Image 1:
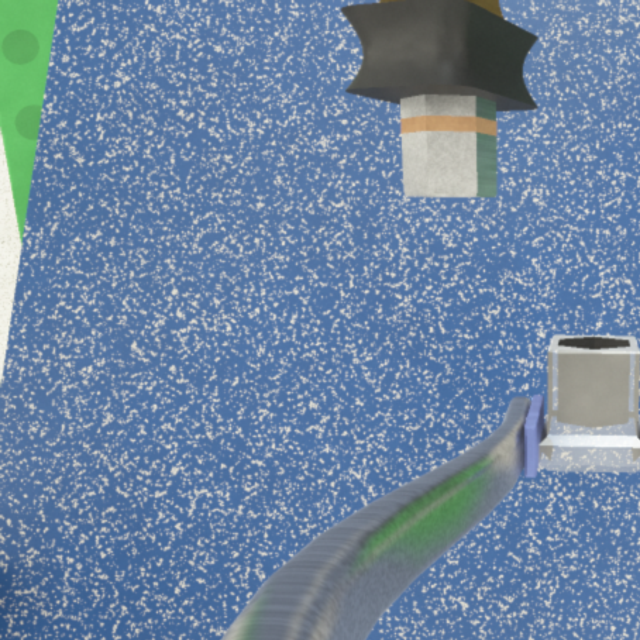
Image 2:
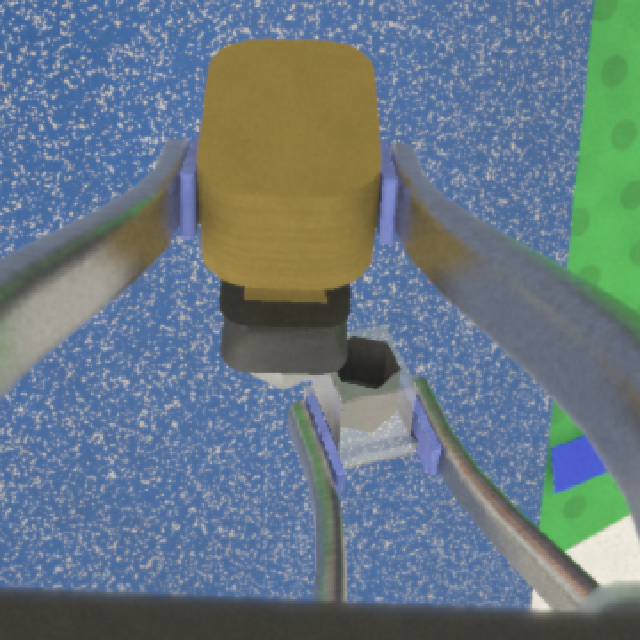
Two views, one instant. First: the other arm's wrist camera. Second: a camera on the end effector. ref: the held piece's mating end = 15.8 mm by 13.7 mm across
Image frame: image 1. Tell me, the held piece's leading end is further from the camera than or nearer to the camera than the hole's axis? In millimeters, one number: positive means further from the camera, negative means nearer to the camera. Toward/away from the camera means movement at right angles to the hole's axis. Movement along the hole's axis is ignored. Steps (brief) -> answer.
Image 1: tip at (451, 197), hole at (594, 342)
Image 2: tip at (283, 359), hole at (364, 361)
Let g be the gap along the axis, d the offset away from image 1's camera, and s the offset to the right in image 1
s ≈ -26.3 mm
In image 1 it looks 24.5 mm out along the axis: 0.99 g + 0.16 d + 0.01 s = 24.5
In image 2 it looks -1.4 mm out along the axis: 0.67 g + 0.65 d + 0.36 s = -1.4
Solving: g = 27.6 mm, d = -16.0 mm
Final answer: -16.0

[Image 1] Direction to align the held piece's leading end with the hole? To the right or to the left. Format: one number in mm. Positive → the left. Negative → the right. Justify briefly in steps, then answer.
Tip at (451, 197), hole at (594, 342)
Gap along the axis ≈ 27.7 mm
Pushed straight in, it lands at (455, 356)
Its miss has a component of 138.4 px to the left
Scale that way ≈ 5.27 px/mm
Offset = 138.4 / 5.27 = 26.3 mm
Final answer: -26.3

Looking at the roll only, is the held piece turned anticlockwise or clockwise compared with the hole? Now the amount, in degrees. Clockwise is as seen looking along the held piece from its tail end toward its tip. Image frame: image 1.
18° clockwise
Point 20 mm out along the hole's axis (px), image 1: (595, 240)
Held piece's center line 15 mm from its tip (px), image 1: (448, 103)
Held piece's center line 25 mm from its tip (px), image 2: (286, 263)
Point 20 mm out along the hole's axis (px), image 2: (370, 298)
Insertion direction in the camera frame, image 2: [0.00, 0.78, 0.62]
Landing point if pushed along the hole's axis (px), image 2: (281, 449)

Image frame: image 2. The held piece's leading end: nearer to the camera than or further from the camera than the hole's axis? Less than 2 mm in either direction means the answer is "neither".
Nearer

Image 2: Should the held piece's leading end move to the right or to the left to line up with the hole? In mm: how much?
16.7 mm right
